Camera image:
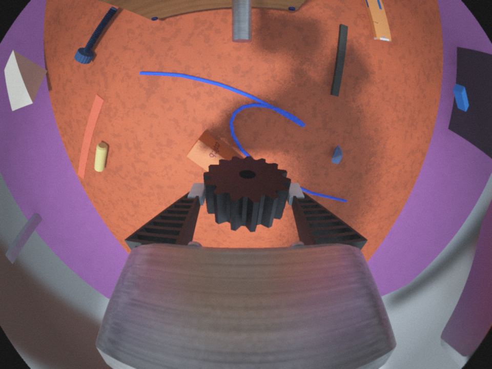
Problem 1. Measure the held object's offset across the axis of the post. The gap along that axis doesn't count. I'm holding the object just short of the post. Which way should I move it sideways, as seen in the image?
Left.
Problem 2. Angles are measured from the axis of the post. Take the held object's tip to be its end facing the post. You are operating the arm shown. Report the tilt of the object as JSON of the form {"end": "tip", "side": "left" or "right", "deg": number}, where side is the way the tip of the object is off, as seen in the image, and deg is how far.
{"end": "tip", "side": "right", "deg": 3}
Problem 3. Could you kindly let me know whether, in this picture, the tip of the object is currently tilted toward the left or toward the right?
The tip is tilted toward the right.
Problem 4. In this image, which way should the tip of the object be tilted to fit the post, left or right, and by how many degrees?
Left, 3 degrees
